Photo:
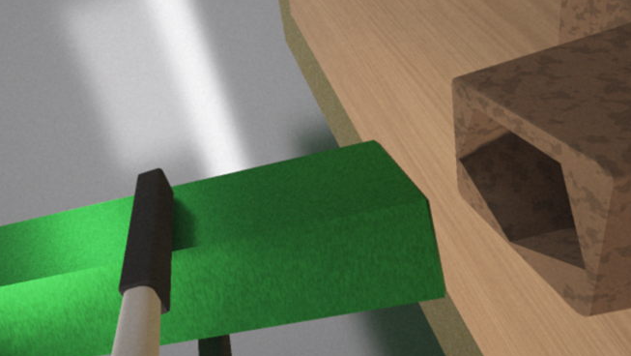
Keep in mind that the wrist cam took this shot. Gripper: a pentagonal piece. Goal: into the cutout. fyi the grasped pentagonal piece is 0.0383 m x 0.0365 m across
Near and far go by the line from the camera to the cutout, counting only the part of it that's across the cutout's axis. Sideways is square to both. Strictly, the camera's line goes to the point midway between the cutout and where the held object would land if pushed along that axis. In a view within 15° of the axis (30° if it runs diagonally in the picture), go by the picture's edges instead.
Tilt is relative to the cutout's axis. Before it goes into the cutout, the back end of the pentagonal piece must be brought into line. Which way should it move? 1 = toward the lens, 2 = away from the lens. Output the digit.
2

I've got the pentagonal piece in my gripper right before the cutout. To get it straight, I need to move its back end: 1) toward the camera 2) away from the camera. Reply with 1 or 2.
2

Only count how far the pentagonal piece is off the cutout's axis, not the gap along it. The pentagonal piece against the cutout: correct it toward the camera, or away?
away

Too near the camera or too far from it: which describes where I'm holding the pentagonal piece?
Too near the camera.

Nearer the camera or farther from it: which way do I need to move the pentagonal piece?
Farther from it.

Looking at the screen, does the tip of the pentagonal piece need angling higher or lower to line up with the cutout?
Higher

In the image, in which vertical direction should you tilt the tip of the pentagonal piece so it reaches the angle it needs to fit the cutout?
Up
